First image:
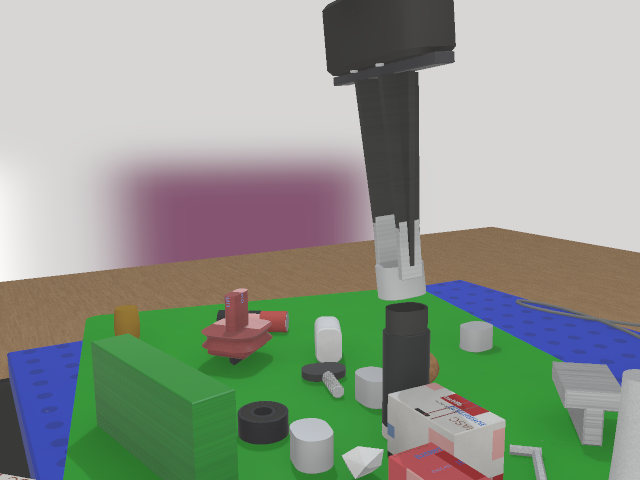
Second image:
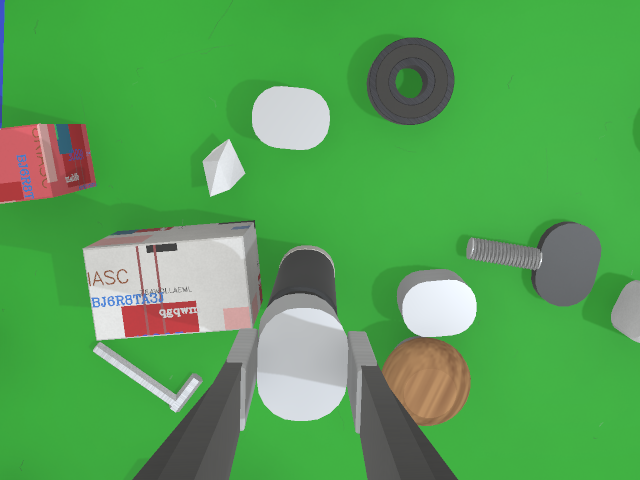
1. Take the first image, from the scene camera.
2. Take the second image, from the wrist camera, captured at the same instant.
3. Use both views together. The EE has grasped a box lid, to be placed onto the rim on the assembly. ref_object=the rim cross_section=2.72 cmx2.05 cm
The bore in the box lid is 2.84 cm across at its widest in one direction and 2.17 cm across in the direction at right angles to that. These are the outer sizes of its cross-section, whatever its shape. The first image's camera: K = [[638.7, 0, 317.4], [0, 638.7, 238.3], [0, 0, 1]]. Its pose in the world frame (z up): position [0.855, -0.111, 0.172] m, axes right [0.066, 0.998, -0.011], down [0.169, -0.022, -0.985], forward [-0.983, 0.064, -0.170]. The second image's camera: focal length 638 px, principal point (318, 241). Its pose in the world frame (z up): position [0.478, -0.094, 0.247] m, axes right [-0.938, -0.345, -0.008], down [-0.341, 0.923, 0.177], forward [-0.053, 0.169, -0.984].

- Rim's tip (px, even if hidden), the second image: (299, 345)
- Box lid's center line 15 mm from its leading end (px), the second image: (301, 358)
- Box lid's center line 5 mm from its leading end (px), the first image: (401, 287)
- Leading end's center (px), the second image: (299, 344)
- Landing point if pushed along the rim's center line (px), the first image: (402, 307)
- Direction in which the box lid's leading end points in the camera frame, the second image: [-0.08, -0.10, 0.99]
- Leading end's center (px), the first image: (402, 294)
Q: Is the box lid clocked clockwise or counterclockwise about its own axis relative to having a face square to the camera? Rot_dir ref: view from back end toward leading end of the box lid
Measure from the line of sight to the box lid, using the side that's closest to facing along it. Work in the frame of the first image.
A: Counterclockwise
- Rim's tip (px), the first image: (406, 306)
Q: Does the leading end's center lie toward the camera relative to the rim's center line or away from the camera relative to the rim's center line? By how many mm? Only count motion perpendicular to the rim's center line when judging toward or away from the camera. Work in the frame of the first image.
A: 1.6 mm toward
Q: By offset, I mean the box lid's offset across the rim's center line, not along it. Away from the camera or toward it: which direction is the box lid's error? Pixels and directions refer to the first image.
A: Toward the camera.
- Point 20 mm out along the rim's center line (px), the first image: (407, 276)
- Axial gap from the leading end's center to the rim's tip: 8.3 mm
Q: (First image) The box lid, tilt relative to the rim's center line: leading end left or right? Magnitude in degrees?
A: 6 degrees right
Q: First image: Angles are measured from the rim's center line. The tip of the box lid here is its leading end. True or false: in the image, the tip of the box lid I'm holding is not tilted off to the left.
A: True
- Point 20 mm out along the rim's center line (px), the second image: (296, 370)
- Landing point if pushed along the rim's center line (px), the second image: (300, 335)
